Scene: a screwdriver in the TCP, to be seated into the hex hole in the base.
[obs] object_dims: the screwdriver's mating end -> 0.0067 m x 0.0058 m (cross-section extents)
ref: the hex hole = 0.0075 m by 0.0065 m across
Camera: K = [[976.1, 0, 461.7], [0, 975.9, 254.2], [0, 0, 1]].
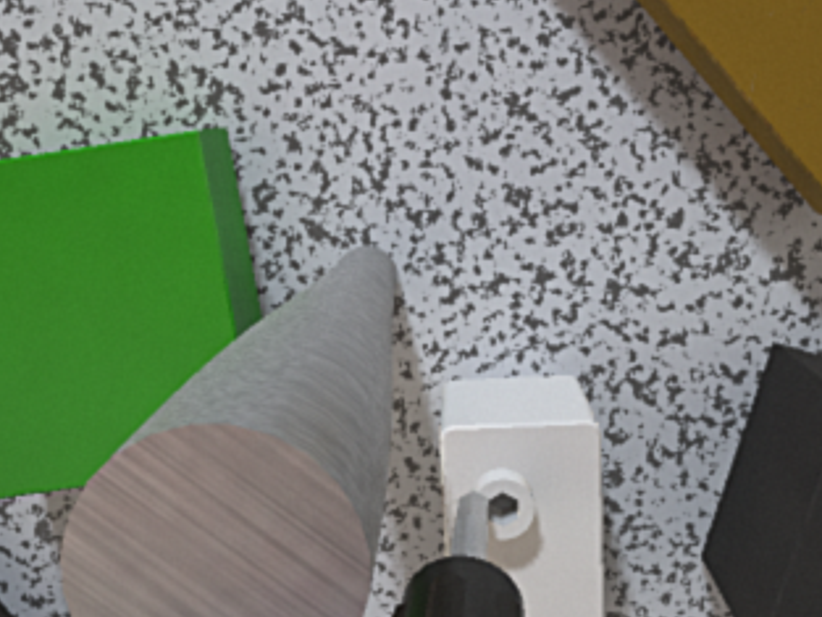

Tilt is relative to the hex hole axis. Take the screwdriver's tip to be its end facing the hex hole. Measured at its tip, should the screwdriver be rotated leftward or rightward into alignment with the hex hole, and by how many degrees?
Leftward, 5°
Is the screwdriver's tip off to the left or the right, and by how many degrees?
The right, 5°
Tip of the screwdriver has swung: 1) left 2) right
2
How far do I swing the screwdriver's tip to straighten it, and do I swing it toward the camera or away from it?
5°, away from the camera
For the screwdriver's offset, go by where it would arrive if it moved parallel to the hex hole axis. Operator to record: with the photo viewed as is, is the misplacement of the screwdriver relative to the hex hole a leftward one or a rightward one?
Leftward
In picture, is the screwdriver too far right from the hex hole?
No
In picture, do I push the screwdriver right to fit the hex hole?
Yes
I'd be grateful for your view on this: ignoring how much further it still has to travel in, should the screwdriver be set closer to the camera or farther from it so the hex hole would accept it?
farther
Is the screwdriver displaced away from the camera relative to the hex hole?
No
